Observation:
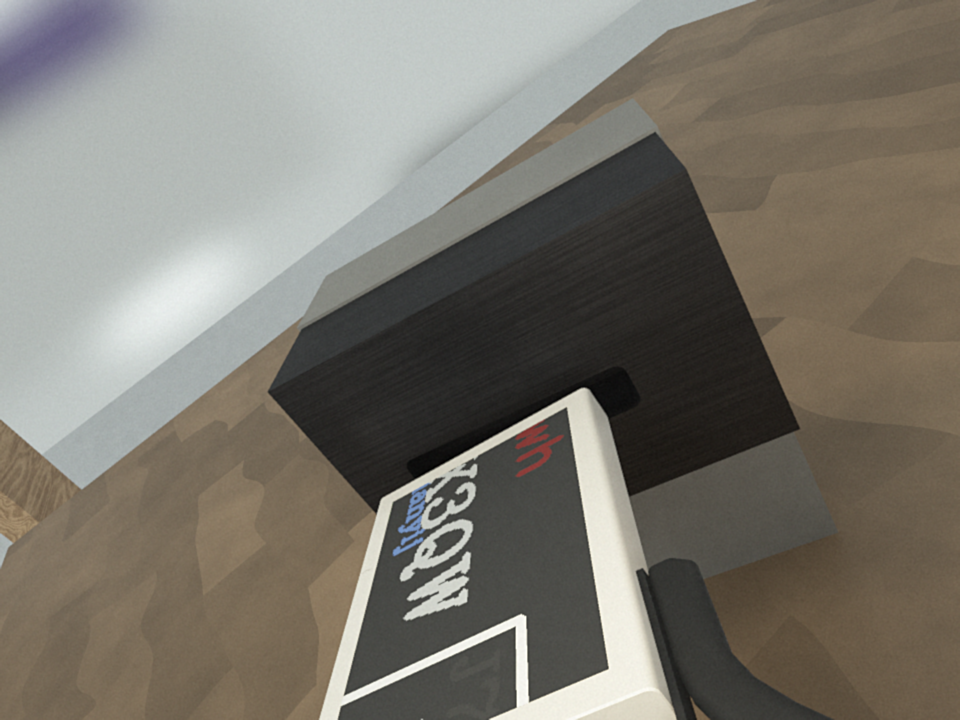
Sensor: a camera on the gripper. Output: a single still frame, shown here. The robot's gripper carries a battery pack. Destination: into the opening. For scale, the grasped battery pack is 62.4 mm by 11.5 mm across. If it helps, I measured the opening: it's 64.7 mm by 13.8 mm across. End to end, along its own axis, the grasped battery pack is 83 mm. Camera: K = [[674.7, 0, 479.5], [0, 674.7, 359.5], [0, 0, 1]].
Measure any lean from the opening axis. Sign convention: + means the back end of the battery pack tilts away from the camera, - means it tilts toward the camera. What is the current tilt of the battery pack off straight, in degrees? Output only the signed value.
-6

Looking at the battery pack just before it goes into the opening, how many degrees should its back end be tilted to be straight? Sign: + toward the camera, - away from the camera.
-6°

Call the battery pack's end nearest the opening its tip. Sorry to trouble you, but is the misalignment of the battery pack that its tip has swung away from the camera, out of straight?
Yes

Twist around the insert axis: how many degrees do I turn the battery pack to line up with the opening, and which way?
3°, clockwise

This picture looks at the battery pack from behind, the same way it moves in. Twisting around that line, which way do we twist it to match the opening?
Clockwise.

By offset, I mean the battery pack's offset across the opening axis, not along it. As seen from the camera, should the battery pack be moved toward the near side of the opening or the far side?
near

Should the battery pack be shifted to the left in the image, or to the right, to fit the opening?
It should be shifted to the right.

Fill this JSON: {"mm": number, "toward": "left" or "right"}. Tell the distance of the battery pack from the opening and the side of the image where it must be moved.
{"mm": 7.5, "toward": "right"}
